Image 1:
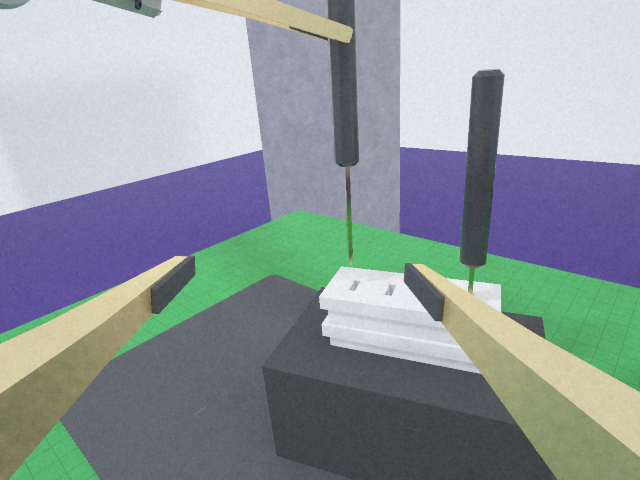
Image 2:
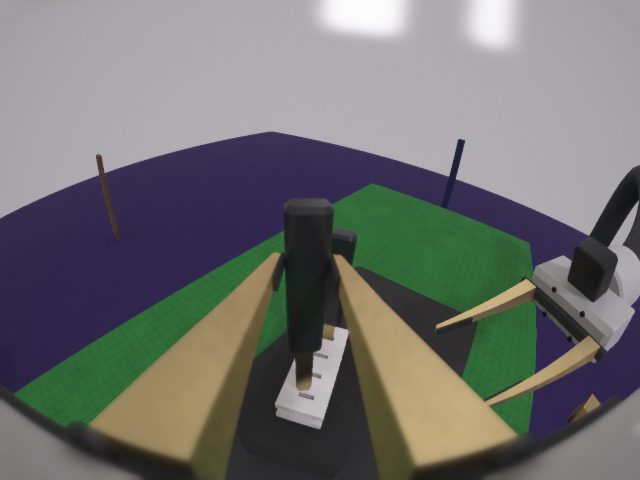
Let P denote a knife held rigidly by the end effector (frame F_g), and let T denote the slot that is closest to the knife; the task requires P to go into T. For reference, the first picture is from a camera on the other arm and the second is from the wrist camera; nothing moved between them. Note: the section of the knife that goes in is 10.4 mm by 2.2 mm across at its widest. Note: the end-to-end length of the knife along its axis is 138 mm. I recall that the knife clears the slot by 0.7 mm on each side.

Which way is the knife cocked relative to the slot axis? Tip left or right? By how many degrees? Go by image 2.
2 deg right
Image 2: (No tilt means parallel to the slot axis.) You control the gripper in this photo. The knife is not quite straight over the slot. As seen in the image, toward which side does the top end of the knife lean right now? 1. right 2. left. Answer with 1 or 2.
2
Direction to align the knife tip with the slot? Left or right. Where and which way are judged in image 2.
right
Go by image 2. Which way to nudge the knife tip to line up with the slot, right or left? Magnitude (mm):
2.3 mm right
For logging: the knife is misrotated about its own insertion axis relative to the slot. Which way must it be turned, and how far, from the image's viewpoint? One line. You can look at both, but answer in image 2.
clockwise 23 degrees
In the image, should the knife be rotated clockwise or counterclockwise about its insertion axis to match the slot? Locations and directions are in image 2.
clockwise
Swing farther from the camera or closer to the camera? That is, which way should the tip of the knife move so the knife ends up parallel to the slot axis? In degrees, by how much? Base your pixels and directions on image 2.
0 deg
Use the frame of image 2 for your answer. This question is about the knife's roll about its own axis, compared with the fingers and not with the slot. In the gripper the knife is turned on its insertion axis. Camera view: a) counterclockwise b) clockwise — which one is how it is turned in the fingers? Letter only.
a
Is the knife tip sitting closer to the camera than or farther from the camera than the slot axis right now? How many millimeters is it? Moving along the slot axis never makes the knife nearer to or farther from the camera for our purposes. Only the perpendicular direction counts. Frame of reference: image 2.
2.0 mm closer
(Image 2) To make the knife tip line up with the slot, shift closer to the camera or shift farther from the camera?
farther
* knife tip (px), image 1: (350, 261)
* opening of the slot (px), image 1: (354, 284)
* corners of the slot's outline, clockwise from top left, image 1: (354, 279), (360, 279), (354, 290), (348, 289)
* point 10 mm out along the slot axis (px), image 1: (354, 268)
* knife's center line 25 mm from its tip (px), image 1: (348, 218)
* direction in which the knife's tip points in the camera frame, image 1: [0.06, 0.93, 0.37]
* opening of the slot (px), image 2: (306, 395)
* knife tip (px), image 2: (303, 390)
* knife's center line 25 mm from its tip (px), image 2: (303, 372)
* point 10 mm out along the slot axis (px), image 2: (306, 389)
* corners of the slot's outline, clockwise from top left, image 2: (299, 391), (314, 395), (313, 399), (297, 395)
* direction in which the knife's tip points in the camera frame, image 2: [-0.05, 0.85, 0.52]
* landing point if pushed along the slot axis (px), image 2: (302, 397)
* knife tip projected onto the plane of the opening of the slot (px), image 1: (351, 282)
